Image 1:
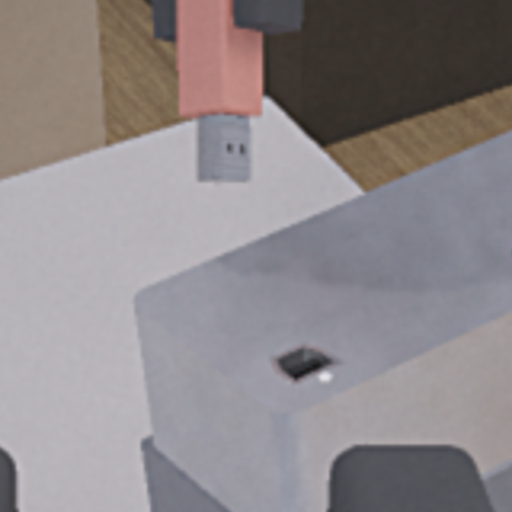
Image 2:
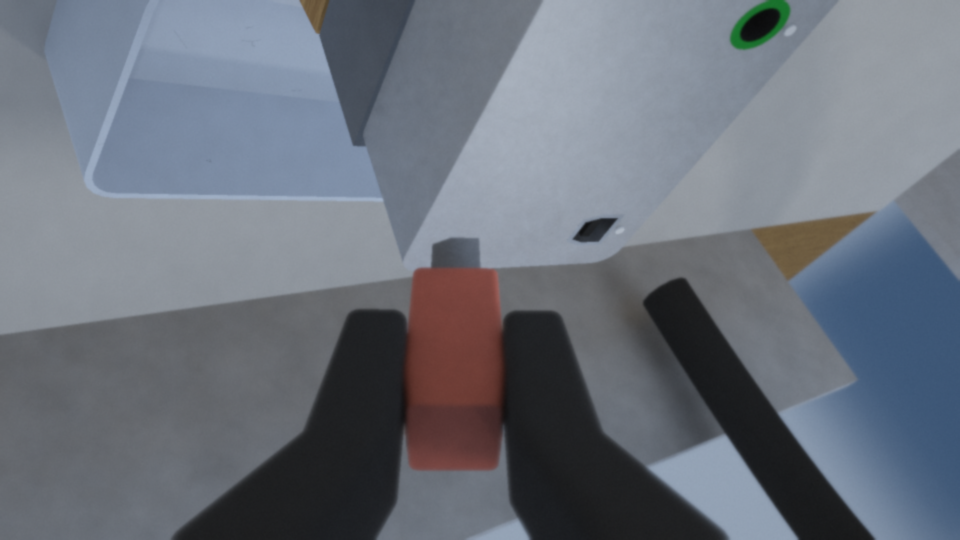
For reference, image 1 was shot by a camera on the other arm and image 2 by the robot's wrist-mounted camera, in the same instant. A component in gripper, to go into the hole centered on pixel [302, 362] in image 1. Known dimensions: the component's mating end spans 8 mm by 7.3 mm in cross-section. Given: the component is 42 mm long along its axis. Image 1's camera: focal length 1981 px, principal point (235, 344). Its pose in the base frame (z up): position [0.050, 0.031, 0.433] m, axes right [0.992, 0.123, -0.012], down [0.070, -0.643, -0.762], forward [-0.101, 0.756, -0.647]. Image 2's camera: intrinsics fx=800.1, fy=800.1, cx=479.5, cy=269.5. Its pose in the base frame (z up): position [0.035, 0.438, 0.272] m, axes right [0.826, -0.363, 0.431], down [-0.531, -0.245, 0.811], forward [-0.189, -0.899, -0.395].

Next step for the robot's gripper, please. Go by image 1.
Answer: Swing the component's rear end 5° left and 34° towards the camera, pivoting on its tip. Twist it 17° clockwise, as seen from its rear end. Move the component 10.9 mm right and 41.7 mm towards the camera. Then guide it straight in.
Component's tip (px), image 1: (222, 181)
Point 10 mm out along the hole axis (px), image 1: (298, 313)
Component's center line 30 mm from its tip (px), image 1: (219, 18)
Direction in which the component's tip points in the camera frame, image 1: [0.01, 1.00, -0.01]
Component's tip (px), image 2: (455, 259)
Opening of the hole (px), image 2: (593, 230)
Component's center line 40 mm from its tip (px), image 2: (454, 428)
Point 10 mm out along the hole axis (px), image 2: (612, 270)
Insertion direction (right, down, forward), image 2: [-0.31, -0.83, 0.47]
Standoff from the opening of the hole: 13.9 mm
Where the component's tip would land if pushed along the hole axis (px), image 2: (431, 191)
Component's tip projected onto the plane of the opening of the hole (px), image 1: (229, 245)

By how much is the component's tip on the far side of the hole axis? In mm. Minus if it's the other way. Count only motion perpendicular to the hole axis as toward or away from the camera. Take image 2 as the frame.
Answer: -35.3

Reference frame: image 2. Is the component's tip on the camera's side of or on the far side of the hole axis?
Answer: Camera's side
